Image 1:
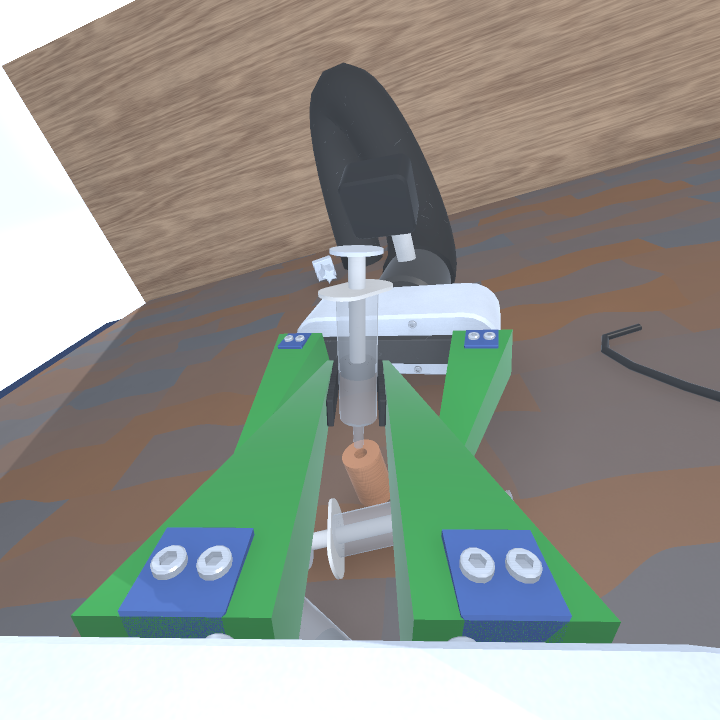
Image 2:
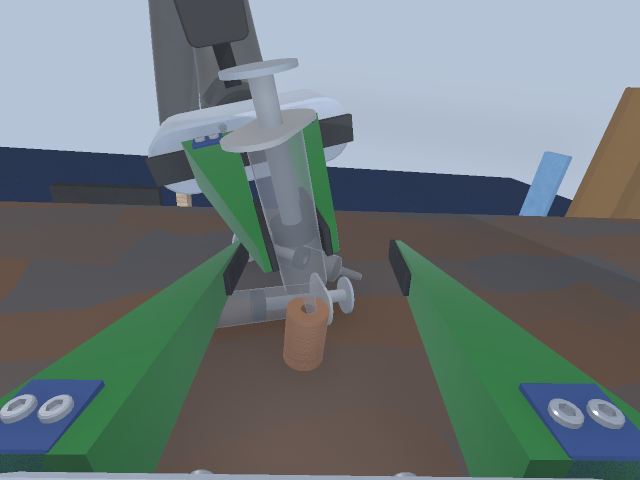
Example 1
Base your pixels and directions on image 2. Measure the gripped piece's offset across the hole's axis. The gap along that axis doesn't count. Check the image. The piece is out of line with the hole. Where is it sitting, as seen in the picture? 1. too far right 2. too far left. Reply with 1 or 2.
1
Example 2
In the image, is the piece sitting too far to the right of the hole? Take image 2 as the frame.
Yes
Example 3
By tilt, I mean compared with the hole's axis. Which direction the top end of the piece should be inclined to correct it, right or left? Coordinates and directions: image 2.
It should be inclined to the right.
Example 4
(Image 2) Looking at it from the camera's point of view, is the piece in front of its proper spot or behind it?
front
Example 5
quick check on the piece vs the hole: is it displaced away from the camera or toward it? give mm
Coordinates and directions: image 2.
toward the camera, 3 mm
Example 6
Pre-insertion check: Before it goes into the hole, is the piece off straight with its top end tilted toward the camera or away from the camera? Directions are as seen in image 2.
Its top end is tilted 10° toward the camera.
